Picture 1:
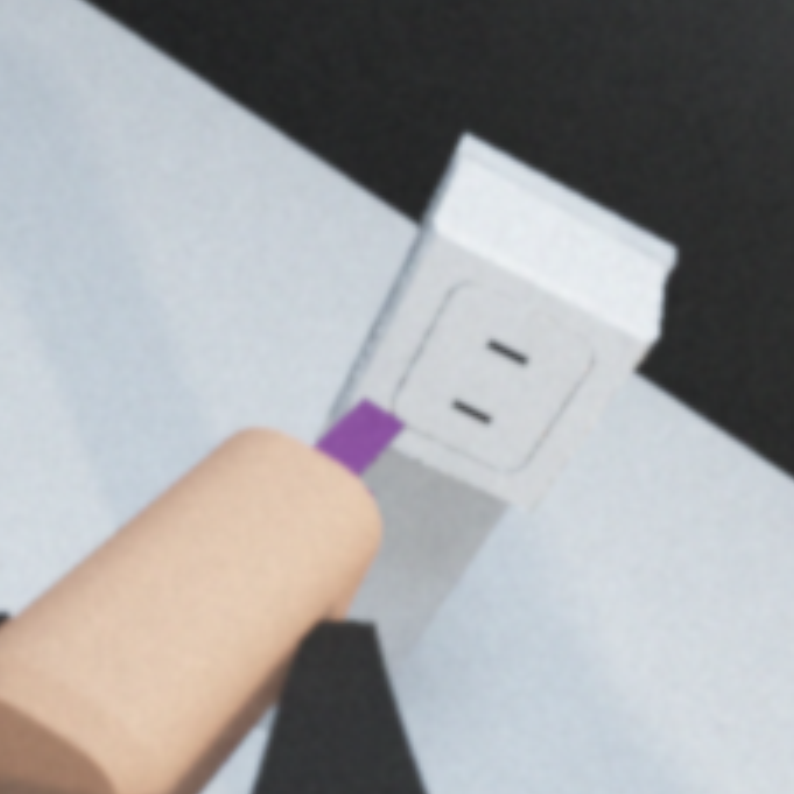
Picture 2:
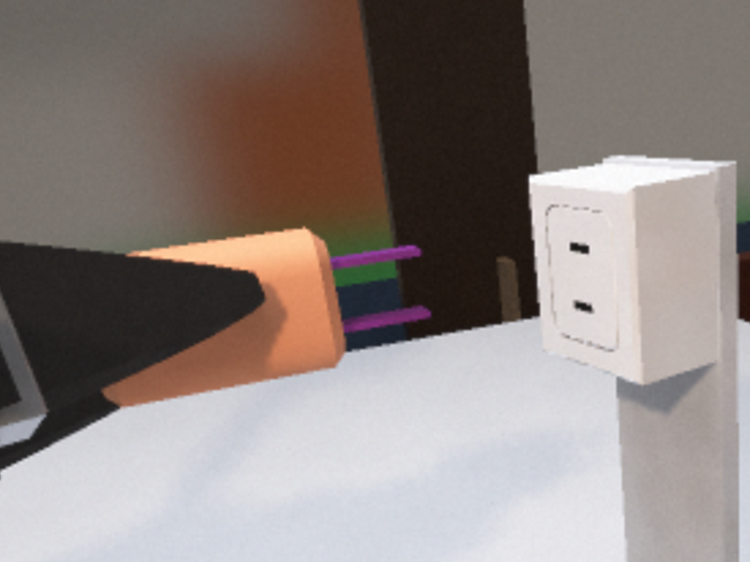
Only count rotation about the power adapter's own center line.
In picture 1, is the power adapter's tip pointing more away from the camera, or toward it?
away
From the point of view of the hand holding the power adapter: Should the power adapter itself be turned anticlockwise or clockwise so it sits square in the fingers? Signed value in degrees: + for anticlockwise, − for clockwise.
+24
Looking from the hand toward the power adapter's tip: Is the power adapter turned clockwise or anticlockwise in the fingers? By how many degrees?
clockwise, 24°
